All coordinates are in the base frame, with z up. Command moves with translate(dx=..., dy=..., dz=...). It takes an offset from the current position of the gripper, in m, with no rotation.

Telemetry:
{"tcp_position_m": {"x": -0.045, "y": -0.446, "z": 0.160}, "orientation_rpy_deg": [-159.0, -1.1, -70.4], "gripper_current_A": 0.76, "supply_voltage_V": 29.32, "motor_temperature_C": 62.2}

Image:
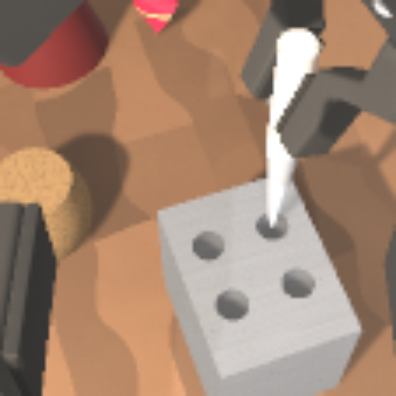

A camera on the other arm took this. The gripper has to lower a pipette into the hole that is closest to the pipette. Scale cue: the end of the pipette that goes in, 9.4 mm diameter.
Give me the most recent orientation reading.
[-159.0, -1.1, -70.4]

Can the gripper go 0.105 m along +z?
translate(dx=0.000, dy=0.000, dz=0.105)
